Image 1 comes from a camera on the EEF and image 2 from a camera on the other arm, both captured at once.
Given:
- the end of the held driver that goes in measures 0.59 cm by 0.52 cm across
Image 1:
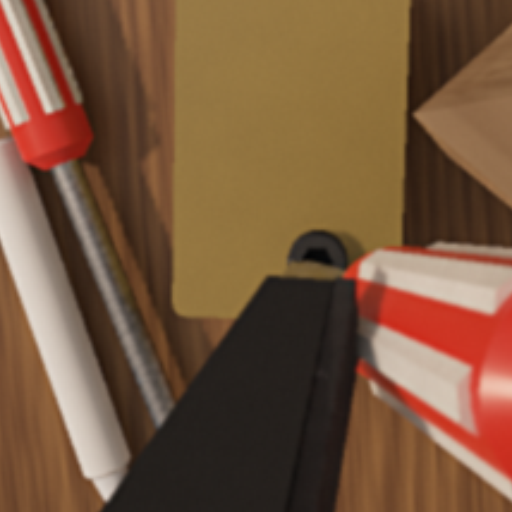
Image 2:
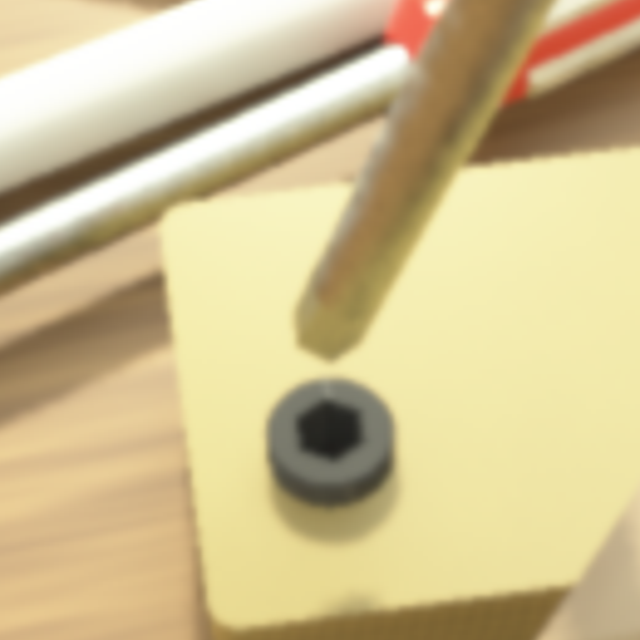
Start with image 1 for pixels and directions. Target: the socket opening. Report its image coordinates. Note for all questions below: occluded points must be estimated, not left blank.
(316, 262)

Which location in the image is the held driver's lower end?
(298, 276)

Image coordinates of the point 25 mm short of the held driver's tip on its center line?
(322, 285)

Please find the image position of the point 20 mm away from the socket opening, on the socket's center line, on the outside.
(306, 291)

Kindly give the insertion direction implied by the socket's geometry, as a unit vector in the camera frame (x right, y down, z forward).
[-0.01, -0.11, 0.99]

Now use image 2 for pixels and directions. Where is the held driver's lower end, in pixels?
(325, 330)

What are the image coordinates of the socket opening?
(330, 430)

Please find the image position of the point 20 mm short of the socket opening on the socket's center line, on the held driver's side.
(321, 291)

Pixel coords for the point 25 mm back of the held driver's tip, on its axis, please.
(394, 200)

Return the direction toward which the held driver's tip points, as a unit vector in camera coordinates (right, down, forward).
[-0.21, 0.24, 0.95]

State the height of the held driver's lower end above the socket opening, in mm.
11.5

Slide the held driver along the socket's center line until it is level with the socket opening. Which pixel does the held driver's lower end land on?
(330, 407)

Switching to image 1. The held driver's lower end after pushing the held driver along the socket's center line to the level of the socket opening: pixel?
(304, 261)

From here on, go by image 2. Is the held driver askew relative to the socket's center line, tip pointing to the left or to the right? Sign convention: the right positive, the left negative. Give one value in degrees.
-12

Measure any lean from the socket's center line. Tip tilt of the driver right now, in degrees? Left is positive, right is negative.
+12°

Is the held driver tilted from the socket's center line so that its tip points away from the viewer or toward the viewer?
Away

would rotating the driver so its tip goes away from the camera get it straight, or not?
no

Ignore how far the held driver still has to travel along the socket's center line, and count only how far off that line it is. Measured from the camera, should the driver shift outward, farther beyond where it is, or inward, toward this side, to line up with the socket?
Inward

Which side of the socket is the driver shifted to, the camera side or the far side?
The far side, 2.1 mm.
